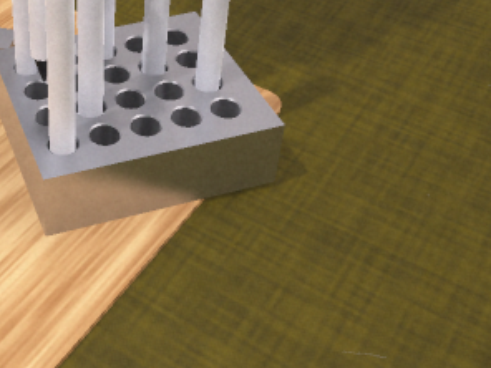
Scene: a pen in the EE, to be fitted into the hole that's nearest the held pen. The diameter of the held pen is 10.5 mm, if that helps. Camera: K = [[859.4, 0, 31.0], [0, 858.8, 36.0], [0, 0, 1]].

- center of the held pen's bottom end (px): (44, 81)
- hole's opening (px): (38, 89)
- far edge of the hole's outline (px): (38, 80)
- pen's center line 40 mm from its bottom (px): (41, 2)
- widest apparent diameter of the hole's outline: 28 px
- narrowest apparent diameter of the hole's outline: 18 px
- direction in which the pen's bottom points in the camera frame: [0.04, 0.81, 0.58]
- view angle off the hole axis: 51°
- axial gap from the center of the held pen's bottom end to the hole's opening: 8 mm
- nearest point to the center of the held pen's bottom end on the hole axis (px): (37, 75)
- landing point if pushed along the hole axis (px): (44, 95)
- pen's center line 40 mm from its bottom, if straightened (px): (41, 2)
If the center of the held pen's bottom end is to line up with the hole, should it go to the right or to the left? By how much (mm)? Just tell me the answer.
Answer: left, 3 mm
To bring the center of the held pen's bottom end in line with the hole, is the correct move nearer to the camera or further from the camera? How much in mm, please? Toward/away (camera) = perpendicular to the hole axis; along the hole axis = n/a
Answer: further, 4 mm
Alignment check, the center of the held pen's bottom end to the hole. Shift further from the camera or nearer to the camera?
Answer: further
